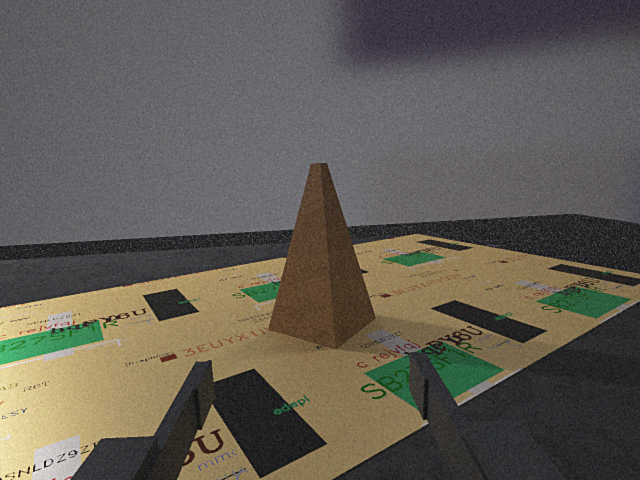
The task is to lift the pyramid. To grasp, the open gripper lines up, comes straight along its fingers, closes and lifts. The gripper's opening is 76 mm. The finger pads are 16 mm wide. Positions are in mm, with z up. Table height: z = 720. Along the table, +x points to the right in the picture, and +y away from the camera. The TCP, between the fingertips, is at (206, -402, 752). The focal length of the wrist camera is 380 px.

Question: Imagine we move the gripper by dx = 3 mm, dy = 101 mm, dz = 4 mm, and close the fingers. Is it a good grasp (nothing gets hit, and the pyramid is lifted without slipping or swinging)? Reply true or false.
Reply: false

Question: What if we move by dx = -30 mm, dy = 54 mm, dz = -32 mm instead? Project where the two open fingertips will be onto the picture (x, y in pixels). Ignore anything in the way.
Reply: (190, 377) and (329, 371)

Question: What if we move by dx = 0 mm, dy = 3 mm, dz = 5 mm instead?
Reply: (214, 363) and (407, 355)

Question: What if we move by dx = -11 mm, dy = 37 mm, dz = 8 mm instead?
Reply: (210, 320) and (369, 314)
